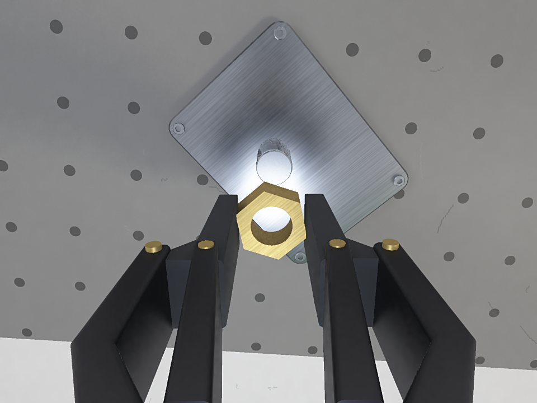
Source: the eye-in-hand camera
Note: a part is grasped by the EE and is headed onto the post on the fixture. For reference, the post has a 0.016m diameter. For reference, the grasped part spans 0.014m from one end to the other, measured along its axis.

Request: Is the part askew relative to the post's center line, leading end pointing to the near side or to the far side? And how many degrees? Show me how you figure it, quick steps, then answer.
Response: Leading end at (271, 213)
10 mm back along its center line: (271, 223)
If it were straight, that would be at (271, 223)
The difference has a component of 0.0 px to the far side
At about 2.3 px/mm, that's 0.0 / 2.3 = 0.0 mm
Its back end leans asin(0.0 / 10) = 0° that way
Answer: 0 deg
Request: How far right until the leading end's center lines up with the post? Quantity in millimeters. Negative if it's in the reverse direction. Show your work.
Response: Leading end at (271, 213), post at (274, 168)
Gap along the axis ≈ 7.1 mm
Pushed straight on, it lands at (271, 207)
Its miss has a component of 3.8 px left
Scale that way ≈ 2.31 px/mm
Offset = 3.8 / 2.31 = 1.6 mm
Answer: +1.6
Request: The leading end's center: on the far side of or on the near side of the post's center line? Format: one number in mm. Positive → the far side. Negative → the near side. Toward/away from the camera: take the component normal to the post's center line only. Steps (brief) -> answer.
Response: Leading end at (271, 213), post at (274, 168)
Gap along the axis ≈ 7.1 mm
Pushed straight on, it lands at (271, 207)
Its miss has a component of 39.7 px to the far side
Scale that way ≈ 2.2 px/mm
Offset = 39.7 / 2.2 = 18.0 mm
Answer: +18.0
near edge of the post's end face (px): (273, 151)
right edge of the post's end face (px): (291, 167)
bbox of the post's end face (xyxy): [257, 151, 291, 184]
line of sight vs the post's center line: 15 deg
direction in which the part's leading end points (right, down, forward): [0.00, -0.34, 0.94]
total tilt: 0 deg
